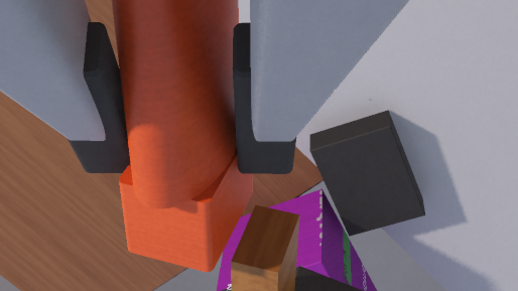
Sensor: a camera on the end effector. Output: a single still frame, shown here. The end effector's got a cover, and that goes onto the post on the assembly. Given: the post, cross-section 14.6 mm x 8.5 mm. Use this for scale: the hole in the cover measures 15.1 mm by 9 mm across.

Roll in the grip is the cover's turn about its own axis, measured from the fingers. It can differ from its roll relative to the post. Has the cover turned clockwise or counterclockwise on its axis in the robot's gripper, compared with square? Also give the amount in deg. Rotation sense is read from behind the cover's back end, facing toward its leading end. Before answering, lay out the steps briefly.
Across its leading end, its midline runs from [152, 210] to [234, 230]
Square in the fingers, that would run from [148, 220] to [236, 220]
So it's rolled about 19° clockwise
=> clockwise, 19°
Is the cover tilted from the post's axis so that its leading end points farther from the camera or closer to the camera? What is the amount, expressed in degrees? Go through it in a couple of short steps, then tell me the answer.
Leading end at [192, 220]
30 mm back along its center line: [184, 80]
If it were straight, that would be at [186, 83]
The difference has a component of 2.5 px farther from the camera
At about 3.79 px/mm, that's 2.5 / 3.79 = 0.7 mm
Its back end leans asin(0.7 / 30) = 1° that way, so its leading end points closer to the camera
=> closer, 1°
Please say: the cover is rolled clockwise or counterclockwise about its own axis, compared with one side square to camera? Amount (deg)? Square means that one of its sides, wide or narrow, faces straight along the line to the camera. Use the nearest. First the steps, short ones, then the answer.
Across its leading end, its midline runs from [152, 210] to [234, 230]
Square to the camera, that would run from [148, 223] to [236, 217]
So it's rolled about 25° clockwise
=> clockwise, 25°
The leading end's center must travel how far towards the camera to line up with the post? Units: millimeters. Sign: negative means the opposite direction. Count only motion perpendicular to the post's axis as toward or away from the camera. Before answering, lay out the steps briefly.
Leading end at [192, 220], post at [266, 237]
Gap along the axis ≈ 2.3 mm
Pushed straight on, it lands at [193, 229]
Its miss has a component of 8.4 px farther from the camera
Scale that way ≈ 4.07 px/mm
Offset = 8.4 / 4.07 = 2.1 mm
=> 2.1
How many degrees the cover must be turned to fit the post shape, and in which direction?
2° counterclockwise
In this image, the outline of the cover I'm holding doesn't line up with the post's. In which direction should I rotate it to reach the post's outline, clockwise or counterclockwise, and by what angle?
Counterclockwise, 2°.
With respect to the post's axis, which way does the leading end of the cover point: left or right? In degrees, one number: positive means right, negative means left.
1
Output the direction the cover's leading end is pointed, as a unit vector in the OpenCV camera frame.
[0.00, 0.79, 0.62]
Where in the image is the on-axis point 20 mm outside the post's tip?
[269, 151]
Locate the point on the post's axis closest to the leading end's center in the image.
[266, 228]
